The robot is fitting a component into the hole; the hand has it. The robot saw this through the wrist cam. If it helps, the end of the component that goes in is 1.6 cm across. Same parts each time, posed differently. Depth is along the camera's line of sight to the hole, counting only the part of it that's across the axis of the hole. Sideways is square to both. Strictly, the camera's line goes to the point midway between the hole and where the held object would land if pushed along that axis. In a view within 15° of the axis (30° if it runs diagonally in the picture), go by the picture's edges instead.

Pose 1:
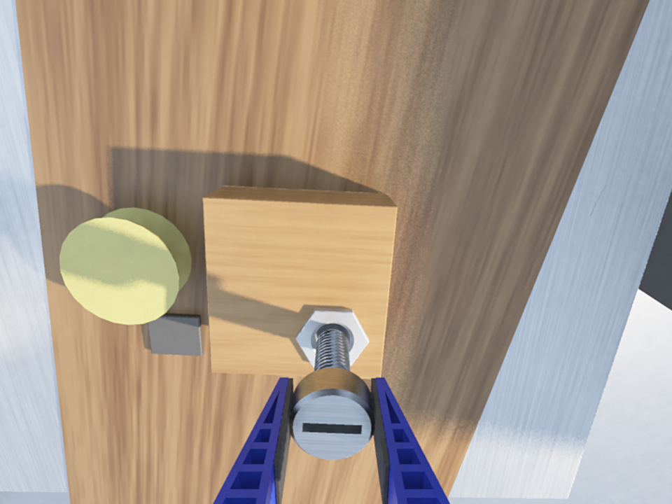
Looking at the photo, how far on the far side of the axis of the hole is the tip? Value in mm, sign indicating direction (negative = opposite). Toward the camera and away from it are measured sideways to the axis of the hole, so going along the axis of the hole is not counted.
0.0
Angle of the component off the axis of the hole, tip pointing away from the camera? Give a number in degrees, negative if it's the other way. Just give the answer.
0
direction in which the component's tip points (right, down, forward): [0.00, -0.30, 0.95]

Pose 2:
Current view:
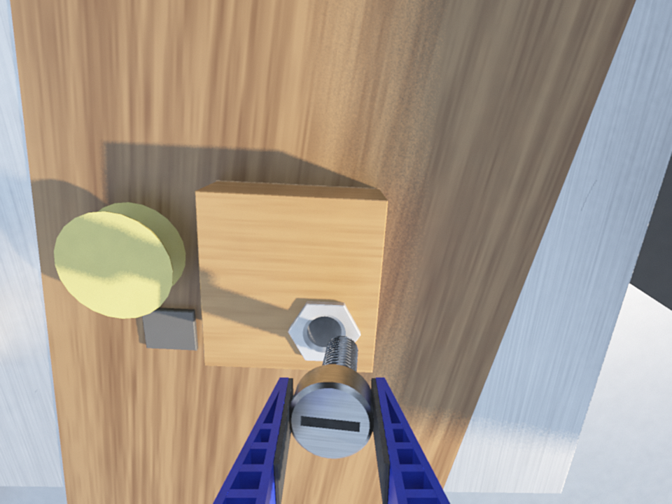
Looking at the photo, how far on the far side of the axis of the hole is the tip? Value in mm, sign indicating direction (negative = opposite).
5.9
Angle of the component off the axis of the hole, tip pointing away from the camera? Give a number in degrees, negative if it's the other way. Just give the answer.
5
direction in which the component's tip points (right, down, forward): [0.10, -0.21, 0.97]

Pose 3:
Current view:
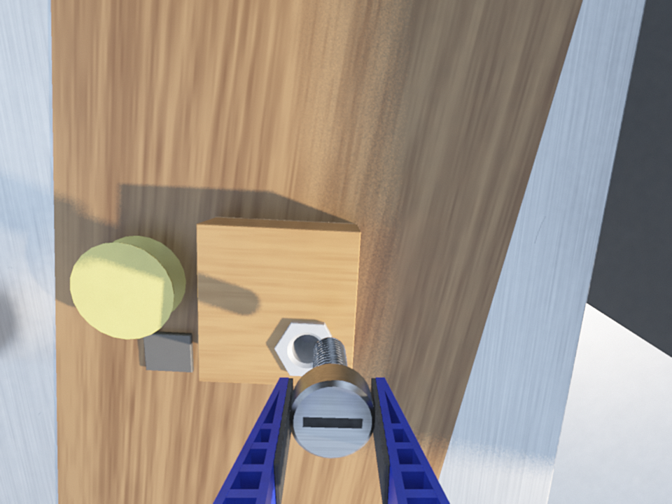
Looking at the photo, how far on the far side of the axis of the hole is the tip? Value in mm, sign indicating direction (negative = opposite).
-12.1
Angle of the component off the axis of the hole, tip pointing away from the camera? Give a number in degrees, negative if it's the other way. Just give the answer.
0
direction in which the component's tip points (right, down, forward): [-0.03, -0.18, 0.98]

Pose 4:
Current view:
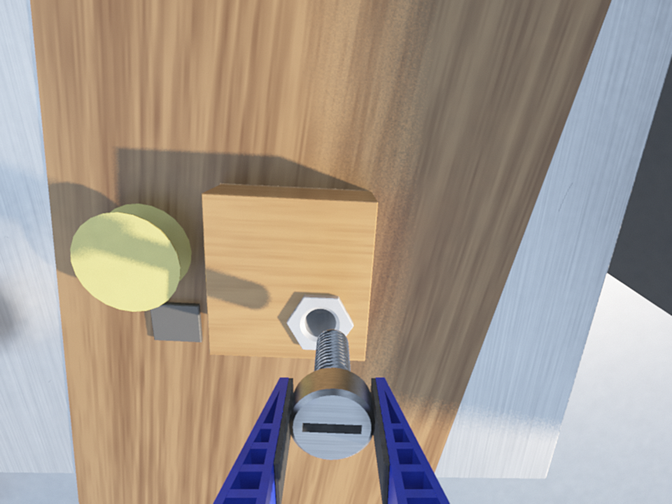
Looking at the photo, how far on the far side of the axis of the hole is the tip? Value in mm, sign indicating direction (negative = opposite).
-1.6
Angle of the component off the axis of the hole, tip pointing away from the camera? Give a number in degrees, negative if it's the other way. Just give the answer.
0
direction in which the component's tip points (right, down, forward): [0.00, -0.30, 0.95]

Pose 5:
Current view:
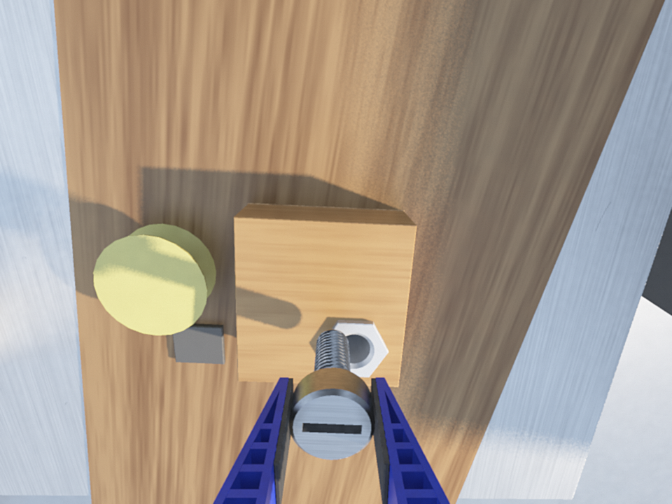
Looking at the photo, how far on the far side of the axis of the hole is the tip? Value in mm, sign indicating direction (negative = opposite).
-11.4
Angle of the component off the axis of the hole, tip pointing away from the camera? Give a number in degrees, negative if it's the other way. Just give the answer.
0
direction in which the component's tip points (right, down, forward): [0.00, -0.30, 0.95]

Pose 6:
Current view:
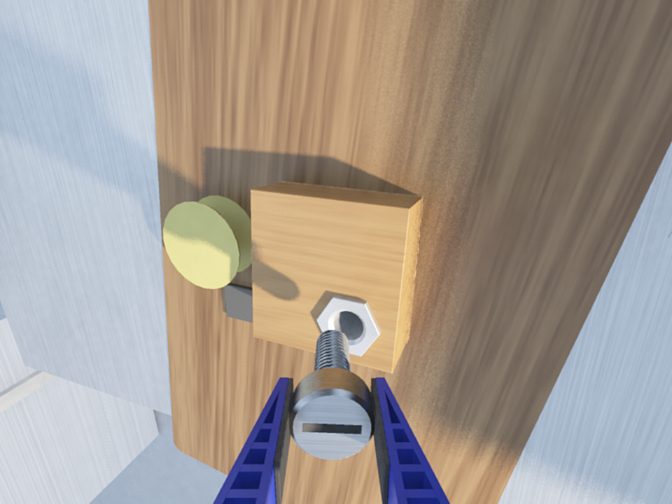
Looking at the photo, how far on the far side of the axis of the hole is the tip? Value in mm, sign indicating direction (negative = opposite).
-1.8
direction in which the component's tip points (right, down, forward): [0.00, -0.30, 0.95]

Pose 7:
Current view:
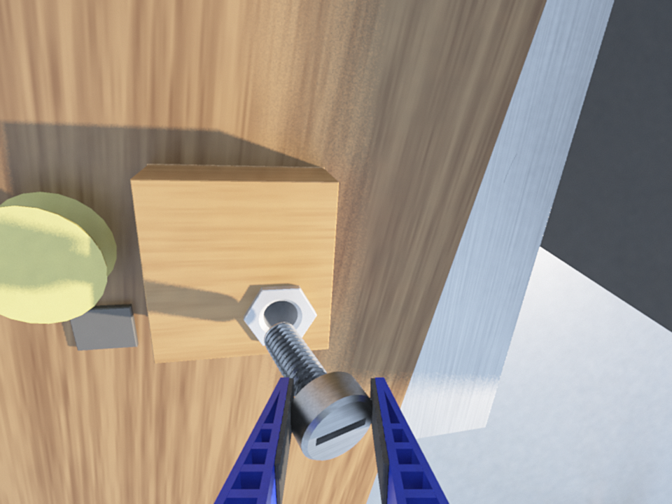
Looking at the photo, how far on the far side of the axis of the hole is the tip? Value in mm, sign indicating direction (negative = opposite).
1.3
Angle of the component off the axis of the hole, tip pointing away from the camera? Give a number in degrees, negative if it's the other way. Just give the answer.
-9
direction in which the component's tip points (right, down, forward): [-0.49, -0.44, 0.75]

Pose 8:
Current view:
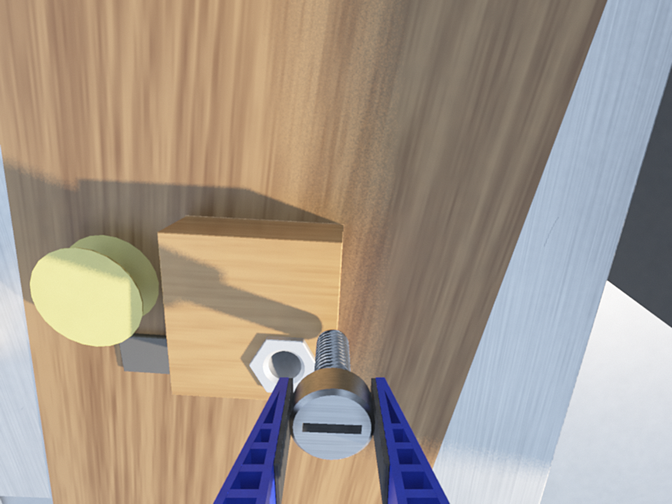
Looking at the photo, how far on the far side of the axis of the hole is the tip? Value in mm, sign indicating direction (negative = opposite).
-21.3
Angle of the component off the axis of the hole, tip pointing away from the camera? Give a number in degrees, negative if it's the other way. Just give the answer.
1
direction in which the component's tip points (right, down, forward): [0.00, -0.30, 0.95]
